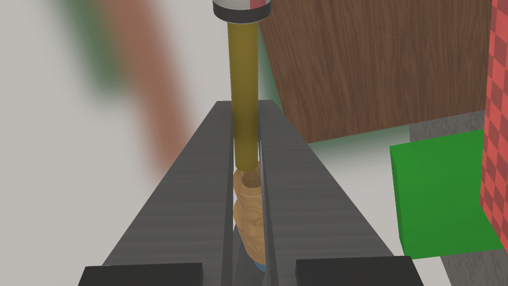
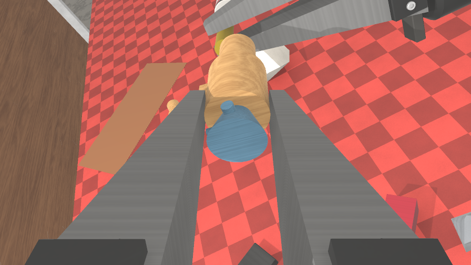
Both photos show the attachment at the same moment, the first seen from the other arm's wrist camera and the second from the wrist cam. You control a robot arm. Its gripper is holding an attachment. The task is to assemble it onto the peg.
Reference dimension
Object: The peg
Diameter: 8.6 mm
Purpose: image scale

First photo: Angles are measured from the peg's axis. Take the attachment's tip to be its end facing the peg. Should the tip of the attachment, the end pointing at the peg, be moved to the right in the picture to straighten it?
Yes
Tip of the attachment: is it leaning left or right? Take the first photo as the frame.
Left.
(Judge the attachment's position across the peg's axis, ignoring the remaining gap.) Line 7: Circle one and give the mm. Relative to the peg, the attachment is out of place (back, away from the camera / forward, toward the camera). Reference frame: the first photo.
Forward, toward the camera, 5.8 mm
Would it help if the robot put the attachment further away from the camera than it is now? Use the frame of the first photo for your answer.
Yes
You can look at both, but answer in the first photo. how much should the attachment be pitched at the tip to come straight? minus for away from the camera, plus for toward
-4°
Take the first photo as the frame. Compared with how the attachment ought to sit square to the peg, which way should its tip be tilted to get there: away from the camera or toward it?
Away from the camera
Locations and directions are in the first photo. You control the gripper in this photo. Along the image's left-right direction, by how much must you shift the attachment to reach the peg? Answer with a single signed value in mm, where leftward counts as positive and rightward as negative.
+2.6 mm
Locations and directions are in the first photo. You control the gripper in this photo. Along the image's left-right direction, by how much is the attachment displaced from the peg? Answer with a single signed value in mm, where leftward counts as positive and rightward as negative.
-2.6 mm
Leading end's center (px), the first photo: (253, 177)
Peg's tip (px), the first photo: (246, 163)
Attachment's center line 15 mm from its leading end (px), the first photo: (260, 200)
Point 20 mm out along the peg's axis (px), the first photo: (247, 196)
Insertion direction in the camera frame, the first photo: [-0.01, -0.72, -0.69]
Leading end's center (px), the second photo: (237, 49)
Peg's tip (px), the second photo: (223, 48)
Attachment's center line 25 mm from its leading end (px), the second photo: (237, 81)
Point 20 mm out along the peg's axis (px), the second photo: (222, 65)
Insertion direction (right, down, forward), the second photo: [0.01, -0.55, 0.84]
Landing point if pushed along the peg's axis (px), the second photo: (237, 48)
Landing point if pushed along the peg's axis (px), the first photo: (253, 174)
